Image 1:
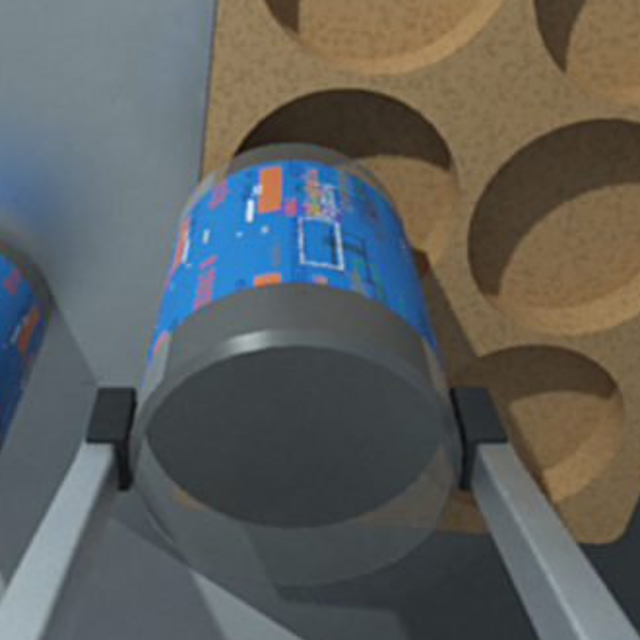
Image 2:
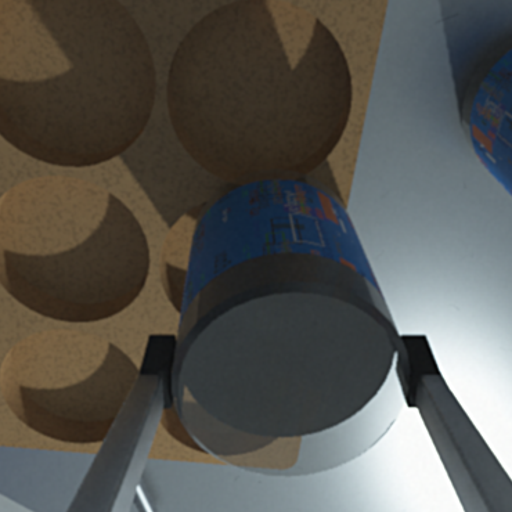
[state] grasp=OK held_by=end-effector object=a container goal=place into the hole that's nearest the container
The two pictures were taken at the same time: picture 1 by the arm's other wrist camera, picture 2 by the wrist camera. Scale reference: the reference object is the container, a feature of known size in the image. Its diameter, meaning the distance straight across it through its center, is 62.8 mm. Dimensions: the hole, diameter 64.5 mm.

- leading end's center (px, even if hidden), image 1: (290, 249)
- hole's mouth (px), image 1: (339, 207)
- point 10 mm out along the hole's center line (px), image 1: (343, 221)
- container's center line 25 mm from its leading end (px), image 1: (291, 294)
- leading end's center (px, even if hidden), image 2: (273, 245)
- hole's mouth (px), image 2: (239, 271)
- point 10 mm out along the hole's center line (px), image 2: (239, 283)
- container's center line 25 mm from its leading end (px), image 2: (276, 274)
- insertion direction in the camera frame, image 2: [0.00, -0.50, 0.87]
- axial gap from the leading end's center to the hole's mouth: 1.5 mm
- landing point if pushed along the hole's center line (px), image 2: (273, 244)
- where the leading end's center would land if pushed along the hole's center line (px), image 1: (290, 247)
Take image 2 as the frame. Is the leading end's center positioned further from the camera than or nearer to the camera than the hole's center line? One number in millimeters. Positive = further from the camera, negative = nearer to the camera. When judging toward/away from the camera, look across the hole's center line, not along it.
-12.1
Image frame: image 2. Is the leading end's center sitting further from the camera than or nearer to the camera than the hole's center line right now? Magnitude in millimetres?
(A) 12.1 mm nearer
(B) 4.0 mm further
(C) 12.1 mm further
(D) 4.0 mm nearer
A
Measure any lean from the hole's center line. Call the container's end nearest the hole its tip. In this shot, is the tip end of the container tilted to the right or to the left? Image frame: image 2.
It's tilted to the left.
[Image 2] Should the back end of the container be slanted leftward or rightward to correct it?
It should be slanted leftward.
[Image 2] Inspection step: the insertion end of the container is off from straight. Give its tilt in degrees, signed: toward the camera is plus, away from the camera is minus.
-1.9°
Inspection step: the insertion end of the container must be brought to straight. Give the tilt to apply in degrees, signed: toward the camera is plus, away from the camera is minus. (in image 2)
1.9°
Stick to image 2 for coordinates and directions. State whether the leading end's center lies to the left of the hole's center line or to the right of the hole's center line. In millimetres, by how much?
13.1 mm right
